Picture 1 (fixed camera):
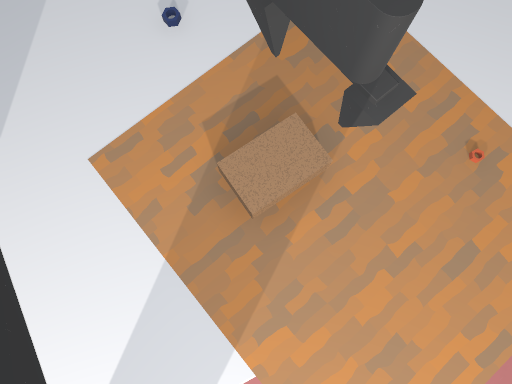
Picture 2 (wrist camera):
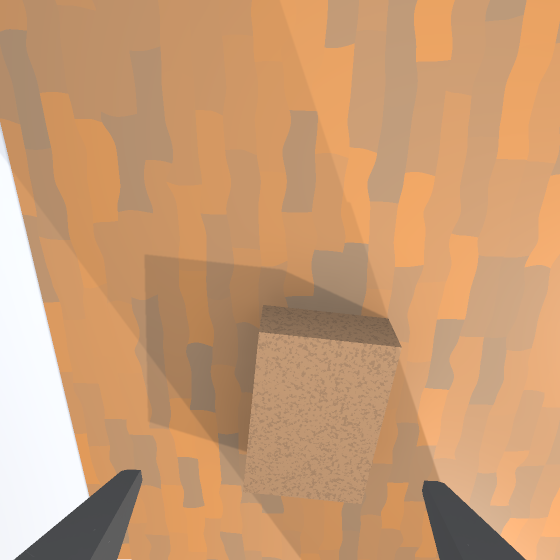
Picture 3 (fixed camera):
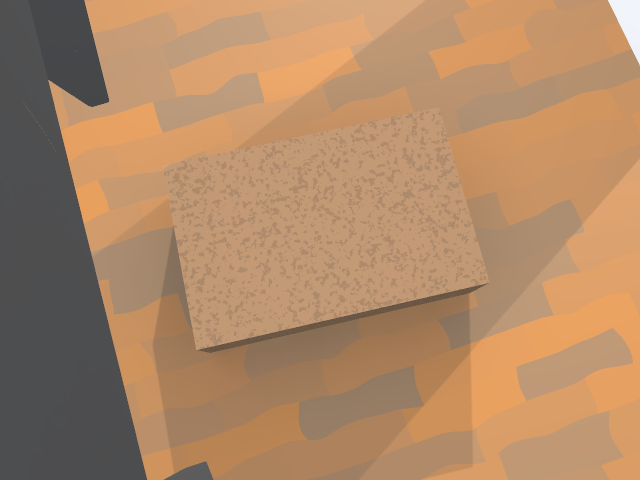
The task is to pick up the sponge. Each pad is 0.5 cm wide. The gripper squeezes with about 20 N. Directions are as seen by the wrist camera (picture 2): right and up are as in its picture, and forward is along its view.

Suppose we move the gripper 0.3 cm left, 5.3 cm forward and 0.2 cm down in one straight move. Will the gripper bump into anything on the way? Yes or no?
No

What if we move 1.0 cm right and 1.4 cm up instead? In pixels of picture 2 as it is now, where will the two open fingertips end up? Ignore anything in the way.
(174, 426) and (456, 436)
